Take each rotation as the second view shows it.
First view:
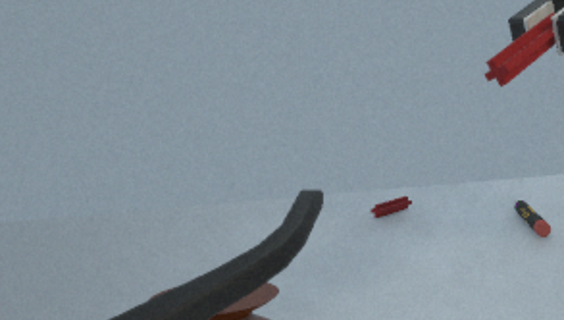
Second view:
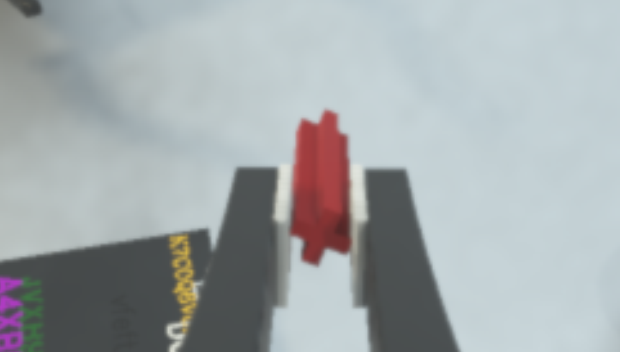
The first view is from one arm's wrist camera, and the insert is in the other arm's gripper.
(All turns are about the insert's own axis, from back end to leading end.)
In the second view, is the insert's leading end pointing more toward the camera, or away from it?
Away

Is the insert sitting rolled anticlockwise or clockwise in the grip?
Clockwise

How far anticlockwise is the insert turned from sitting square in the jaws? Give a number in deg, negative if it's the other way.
-21
